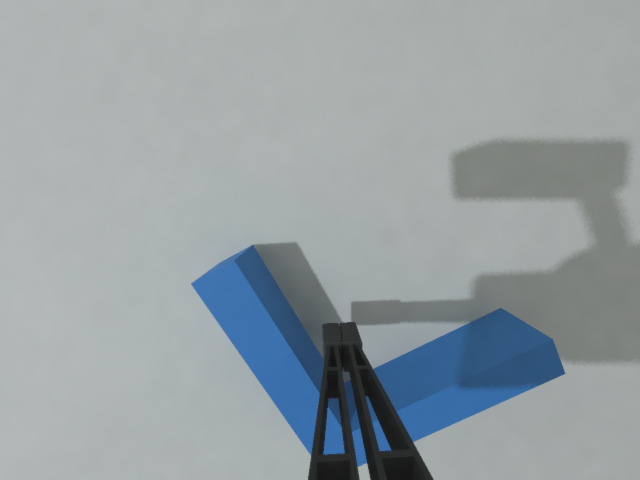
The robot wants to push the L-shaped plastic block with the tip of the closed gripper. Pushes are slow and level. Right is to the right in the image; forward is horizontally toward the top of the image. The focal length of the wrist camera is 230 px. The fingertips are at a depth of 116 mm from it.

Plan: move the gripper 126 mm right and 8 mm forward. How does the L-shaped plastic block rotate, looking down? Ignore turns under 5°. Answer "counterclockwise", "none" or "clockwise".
none

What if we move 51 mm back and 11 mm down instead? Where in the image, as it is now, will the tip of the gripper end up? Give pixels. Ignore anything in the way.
[335, 402]

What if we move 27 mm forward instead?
[340, 286]

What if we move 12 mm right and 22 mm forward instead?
[365, 295]

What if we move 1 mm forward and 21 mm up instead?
[345, 365]

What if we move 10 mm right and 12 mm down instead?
[354, 322]

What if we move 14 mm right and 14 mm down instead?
[361, 320]
